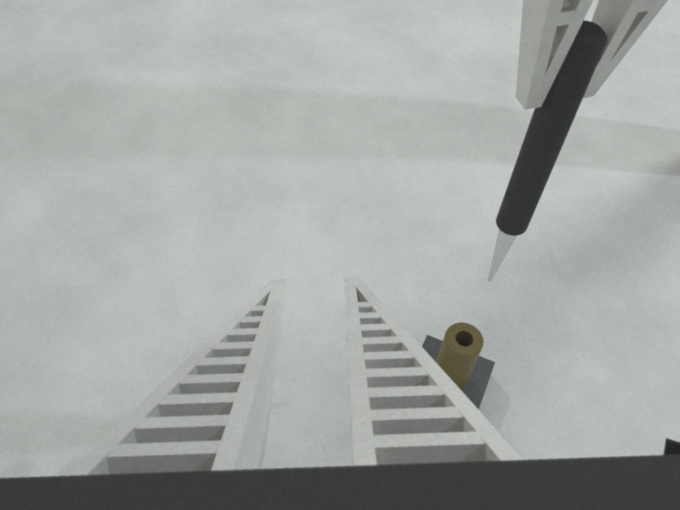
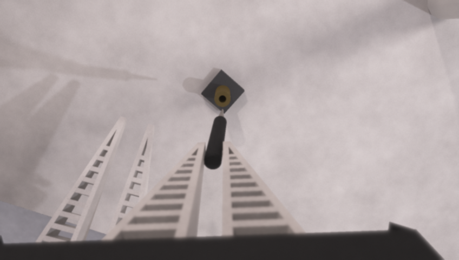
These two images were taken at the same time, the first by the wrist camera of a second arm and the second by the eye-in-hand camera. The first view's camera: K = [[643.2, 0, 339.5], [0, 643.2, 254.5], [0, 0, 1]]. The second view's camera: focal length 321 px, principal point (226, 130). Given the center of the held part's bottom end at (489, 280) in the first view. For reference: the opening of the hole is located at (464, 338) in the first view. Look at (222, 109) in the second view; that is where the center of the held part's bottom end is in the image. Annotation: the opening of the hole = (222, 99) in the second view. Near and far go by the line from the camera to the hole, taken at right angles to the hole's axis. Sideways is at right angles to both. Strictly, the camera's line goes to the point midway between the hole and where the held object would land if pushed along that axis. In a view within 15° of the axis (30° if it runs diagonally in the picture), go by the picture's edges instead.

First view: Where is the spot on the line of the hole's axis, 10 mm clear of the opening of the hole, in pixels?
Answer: (469, 325)
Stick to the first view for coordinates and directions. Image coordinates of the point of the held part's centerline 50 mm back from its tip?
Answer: (525, 187)
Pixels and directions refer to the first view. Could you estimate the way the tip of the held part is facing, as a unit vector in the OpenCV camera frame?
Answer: [-0.01, 0.56, 0.83]
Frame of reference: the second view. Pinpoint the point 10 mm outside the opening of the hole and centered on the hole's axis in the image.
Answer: (222, 101)
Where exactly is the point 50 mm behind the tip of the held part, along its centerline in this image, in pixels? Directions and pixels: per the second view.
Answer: (218, 129)
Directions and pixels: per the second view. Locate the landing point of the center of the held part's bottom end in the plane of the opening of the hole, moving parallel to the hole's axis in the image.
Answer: (222, 99)
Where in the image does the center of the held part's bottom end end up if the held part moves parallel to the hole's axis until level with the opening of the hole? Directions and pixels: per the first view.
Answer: (466, 339)
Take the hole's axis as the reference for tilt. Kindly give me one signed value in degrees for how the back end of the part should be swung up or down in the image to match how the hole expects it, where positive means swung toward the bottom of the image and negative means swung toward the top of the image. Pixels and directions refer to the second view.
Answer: -3°
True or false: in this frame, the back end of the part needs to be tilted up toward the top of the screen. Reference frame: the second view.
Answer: True
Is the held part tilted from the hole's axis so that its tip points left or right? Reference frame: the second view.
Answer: Right
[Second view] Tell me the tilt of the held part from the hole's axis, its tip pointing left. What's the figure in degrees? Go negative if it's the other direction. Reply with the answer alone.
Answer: -2
